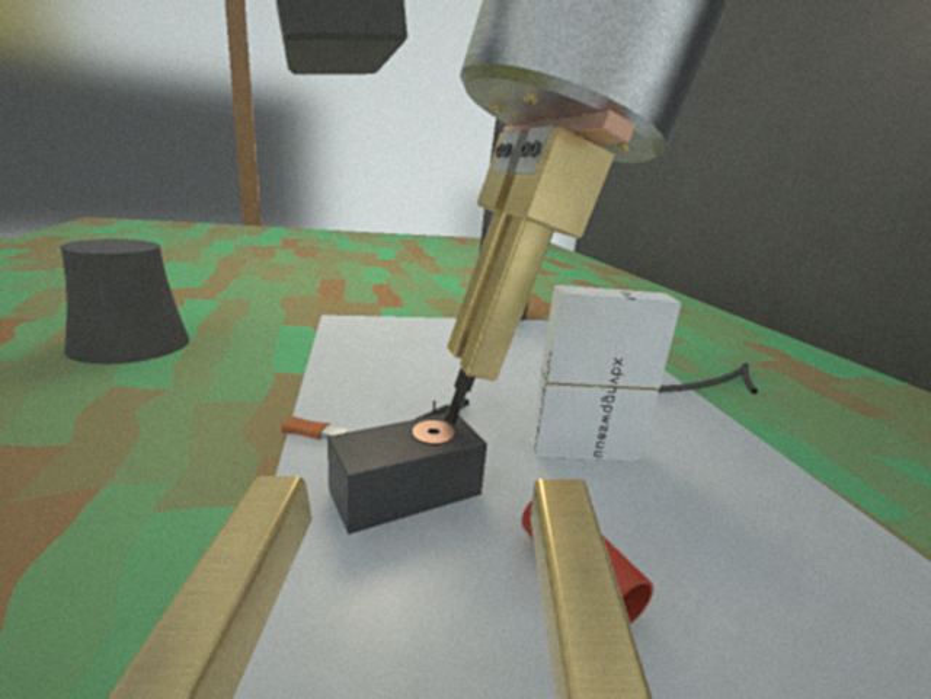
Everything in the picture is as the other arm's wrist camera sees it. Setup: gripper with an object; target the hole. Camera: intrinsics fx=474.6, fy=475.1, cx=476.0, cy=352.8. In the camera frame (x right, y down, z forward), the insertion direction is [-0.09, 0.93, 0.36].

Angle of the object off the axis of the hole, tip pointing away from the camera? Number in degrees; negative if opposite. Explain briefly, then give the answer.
Tip at (450, 421)
20 mm back along its center line: (464, 382)
If it were straight, that would be at (453, 381)
The difference has a component of 1.8 px away from the camera
At about 0.95 px/mm, that's 1.8 / 0.95 = 1.9 mm
Its upper end leans asin(1.9 / 20) = 5° that way, so its tip points toward the camera
=> -5

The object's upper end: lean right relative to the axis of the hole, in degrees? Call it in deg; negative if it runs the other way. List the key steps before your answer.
Tip at (450, 421)
20 mm back along its center line: (464, 382)
If it were straight, that would be at (453, 381)
The difference has a component of 11.3 px right
At about 2.24 px/mm, that's 11.3 / 2.24 = 5.0 mm
Its upper end leans asin(5.0 / 20) = 14° that way, so its tip points left
=> 14

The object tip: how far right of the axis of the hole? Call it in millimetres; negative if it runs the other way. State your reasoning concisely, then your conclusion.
Tip at (450, 421), hole at (433, 431)
Gap along the axis ≈ 0.9 mm
Pushed straight in, it lands at (450, 422)
Its miss has a component of 15.7 px right
Scale that way ≈ 2.22 px/mm
Offset = 15.7 / 2.22 = 7.1 mm
=> 7.1

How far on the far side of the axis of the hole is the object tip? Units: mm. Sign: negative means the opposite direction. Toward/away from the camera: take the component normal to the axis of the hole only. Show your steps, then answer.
Tip at (450, 421), hole at (433, 431)
Gap along the axis ≈ 0.9 mm
Pushed straight in, it lands at (450, 422)
Its miss has a component of 9.7 px away from the camera
Scale that way ≈ 1.14 px/mm
Offset = 9.7 / 1.14 = 8.5 mm
=> 8.5

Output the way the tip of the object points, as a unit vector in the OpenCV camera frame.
[-0.34, 0.91, 0.25]
